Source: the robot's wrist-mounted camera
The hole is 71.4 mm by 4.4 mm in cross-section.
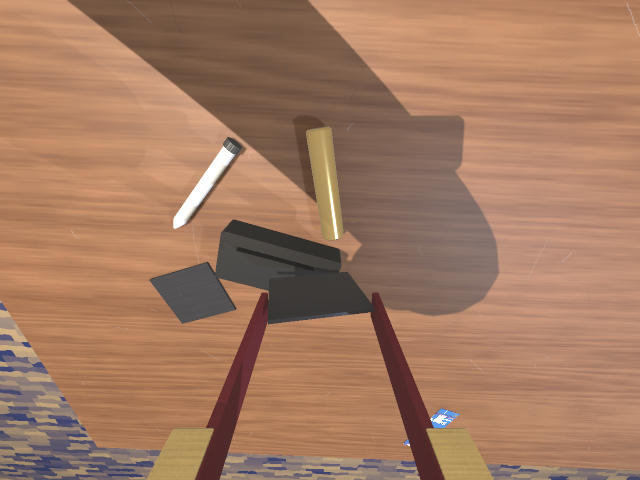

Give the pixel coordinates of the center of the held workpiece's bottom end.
(309, 276)

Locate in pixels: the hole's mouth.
(276, 259)

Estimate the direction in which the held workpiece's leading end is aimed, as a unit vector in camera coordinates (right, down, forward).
[-0.18, -0.25, 0.95]

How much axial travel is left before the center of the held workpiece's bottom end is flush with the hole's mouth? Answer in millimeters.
8.1 mm

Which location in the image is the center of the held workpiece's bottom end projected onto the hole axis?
(274, 264)

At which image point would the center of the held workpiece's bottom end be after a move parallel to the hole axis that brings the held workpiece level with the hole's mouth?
(309, 271)

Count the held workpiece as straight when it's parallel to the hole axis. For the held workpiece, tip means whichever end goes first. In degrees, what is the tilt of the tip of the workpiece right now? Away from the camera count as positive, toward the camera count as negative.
+13.6°

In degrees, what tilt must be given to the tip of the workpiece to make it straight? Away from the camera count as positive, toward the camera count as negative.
-13.6°

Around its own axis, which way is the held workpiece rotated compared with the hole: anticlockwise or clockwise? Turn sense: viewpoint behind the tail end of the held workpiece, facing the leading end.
anticlockwise

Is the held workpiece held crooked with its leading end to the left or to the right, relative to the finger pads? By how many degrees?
10.3° left

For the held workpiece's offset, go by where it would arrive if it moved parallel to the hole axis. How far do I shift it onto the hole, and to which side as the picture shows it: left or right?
31.7 mm to the left

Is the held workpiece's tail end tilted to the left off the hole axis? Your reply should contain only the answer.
no

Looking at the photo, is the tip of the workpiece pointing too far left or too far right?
It's pointing too far left.

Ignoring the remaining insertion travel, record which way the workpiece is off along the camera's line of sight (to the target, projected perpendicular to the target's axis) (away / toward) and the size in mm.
Away, 5.3 mm
